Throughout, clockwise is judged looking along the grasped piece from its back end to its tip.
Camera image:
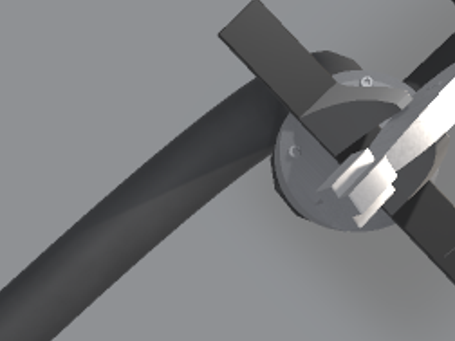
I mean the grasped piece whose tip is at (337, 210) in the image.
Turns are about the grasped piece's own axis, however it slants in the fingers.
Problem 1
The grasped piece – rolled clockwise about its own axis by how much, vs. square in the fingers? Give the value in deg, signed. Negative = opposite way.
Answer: -14.9
